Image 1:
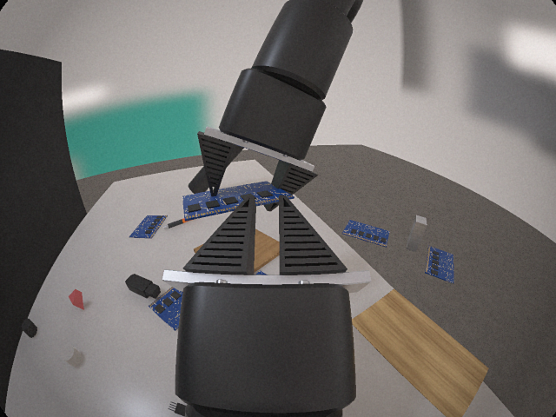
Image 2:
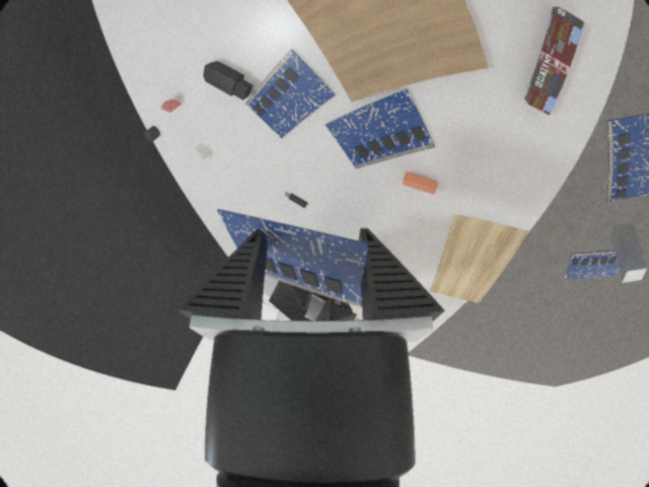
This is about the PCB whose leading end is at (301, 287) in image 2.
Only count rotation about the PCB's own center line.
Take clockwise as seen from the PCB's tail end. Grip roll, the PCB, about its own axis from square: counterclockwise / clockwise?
Clockwise
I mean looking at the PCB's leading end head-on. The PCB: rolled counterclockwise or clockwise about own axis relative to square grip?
Counterclockwise
